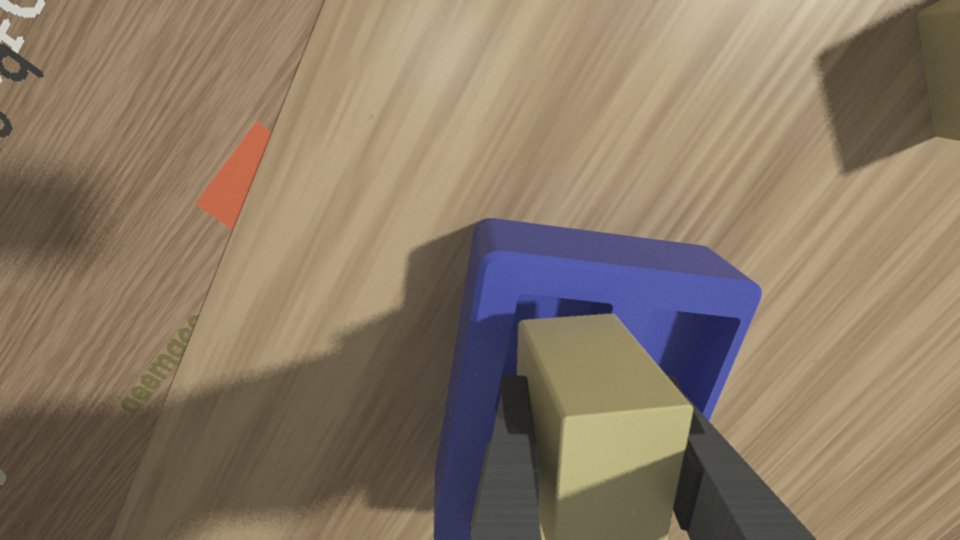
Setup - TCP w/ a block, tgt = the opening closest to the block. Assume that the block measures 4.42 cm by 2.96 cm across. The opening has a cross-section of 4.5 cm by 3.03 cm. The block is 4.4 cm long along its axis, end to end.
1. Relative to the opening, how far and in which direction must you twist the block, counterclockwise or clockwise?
Twist it 9° clockwise.
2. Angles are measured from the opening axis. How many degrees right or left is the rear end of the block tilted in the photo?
5° right.
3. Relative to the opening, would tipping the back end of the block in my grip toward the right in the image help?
No
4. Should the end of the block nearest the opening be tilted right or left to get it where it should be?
right
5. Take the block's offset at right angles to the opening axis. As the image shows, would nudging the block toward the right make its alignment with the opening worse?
Yes
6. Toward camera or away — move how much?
2 mm toward the camera.
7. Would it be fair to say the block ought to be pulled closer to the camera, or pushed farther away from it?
pulled
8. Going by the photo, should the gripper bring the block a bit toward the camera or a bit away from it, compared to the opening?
A bit toward the camera, 2 mm.
